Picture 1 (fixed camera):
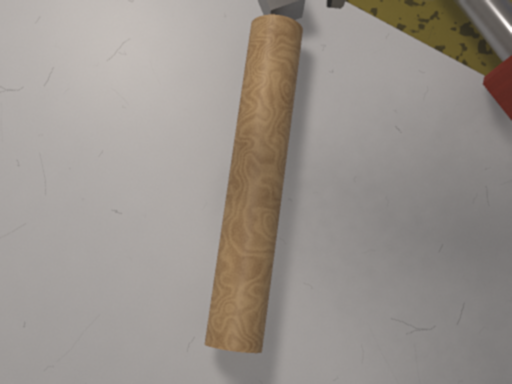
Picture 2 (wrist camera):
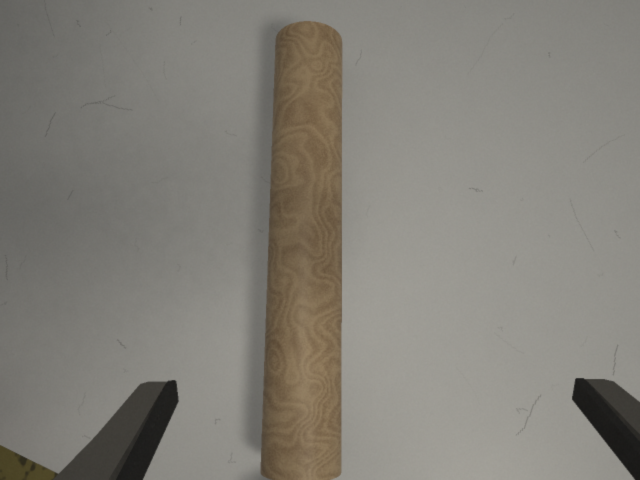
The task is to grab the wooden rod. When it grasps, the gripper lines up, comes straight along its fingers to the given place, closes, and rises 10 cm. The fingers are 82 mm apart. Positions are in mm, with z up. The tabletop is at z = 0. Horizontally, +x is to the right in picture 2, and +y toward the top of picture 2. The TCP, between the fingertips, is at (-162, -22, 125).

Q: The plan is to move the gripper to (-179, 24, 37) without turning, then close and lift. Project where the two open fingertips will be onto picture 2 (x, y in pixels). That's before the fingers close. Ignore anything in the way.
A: (209, 252) and (411, 250)

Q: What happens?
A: The fingers miss it, and close on air.

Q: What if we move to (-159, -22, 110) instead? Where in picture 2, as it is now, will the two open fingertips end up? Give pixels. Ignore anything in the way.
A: (209, 384) and (555, 382)

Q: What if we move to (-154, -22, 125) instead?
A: (217, 390) and (612, 387)

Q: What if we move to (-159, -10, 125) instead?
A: (197, 329) and (582, 326)

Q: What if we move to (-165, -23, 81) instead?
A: (210, 380) and (489, 378)

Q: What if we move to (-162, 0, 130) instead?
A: (176, 279) and (574, 276)

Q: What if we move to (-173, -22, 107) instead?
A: (154, 383) and (491, 381)

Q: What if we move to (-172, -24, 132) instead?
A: (114, 400) and (538, 398)
